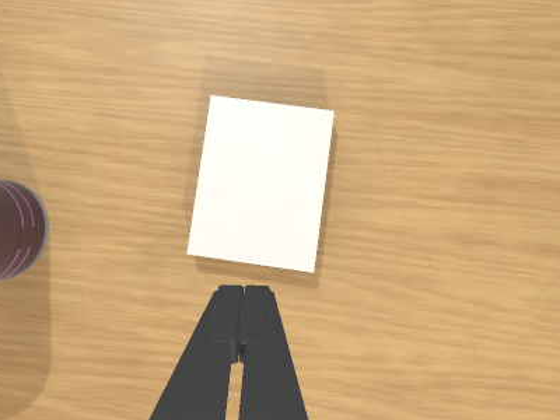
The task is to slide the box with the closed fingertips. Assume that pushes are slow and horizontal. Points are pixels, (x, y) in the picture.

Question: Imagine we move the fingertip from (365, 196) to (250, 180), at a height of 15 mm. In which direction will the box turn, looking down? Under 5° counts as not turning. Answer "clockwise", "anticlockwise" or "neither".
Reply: neither
